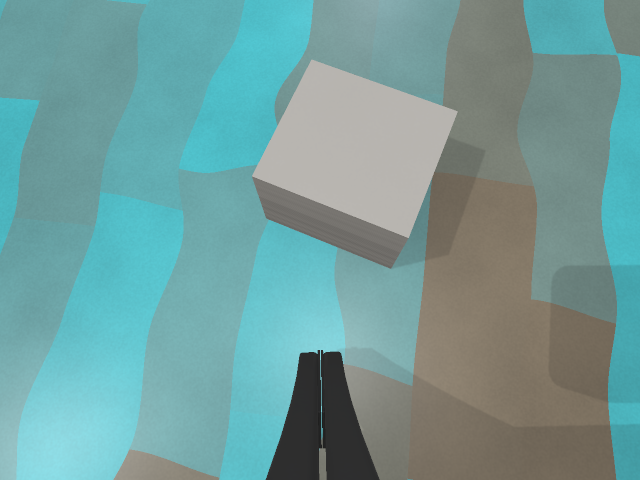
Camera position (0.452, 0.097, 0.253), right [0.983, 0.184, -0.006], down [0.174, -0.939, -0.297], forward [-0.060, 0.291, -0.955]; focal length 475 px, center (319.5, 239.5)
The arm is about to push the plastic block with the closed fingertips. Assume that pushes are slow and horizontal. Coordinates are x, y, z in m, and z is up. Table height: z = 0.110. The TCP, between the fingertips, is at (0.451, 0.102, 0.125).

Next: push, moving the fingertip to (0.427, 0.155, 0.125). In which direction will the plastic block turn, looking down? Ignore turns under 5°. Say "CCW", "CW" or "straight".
CW

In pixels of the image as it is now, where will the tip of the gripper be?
(274, 167)
